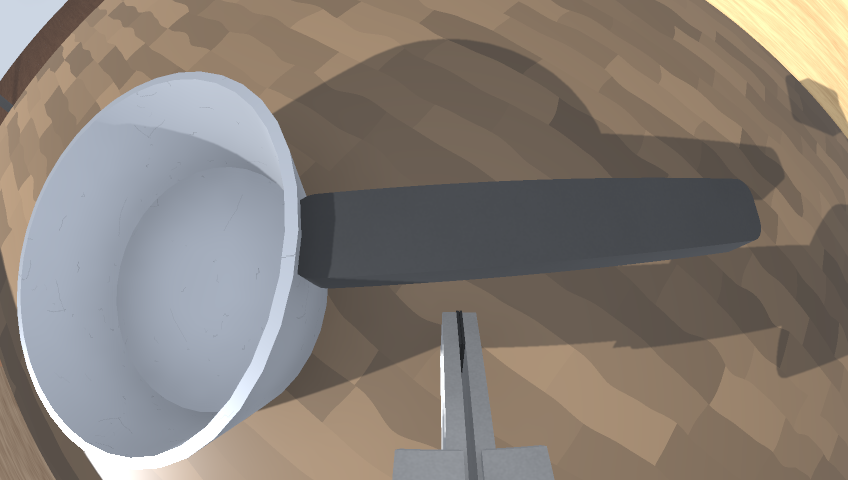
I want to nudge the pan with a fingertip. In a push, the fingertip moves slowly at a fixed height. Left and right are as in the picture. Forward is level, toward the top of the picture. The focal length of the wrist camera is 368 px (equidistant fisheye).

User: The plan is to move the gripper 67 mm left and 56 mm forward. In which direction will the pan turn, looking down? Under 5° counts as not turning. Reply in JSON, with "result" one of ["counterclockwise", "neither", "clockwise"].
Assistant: {"result": "counterclockwise"}

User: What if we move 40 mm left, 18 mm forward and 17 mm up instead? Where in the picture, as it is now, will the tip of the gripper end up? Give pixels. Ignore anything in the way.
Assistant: (330, 272)

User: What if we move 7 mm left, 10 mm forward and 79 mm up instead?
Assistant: (451, 235)

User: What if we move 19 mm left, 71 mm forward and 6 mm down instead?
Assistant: (404, 158)
